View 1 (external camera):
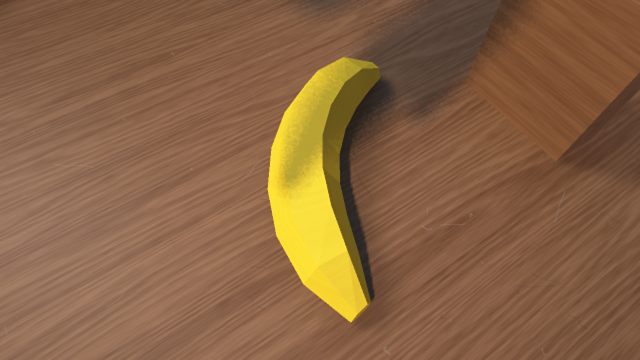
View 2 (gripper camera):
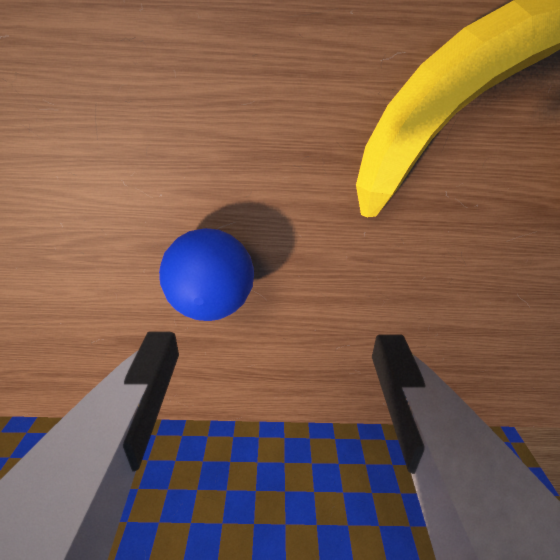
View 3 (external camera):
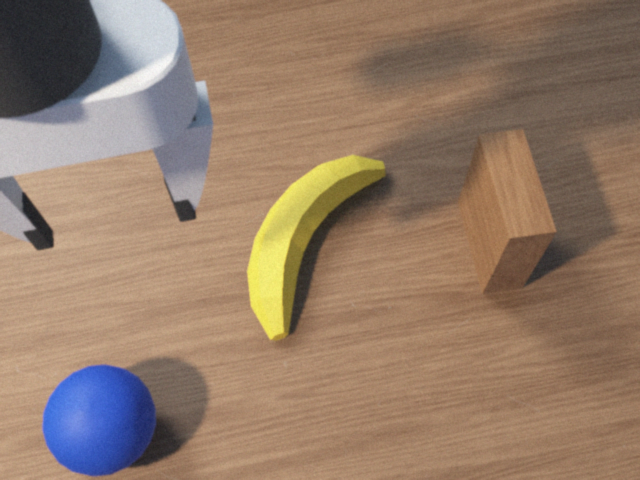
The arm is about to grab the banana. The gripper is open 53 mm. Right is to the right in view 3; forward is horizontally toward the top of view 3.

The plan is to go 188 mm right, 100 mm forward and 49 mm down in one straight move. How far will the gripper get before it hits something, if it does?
All the way
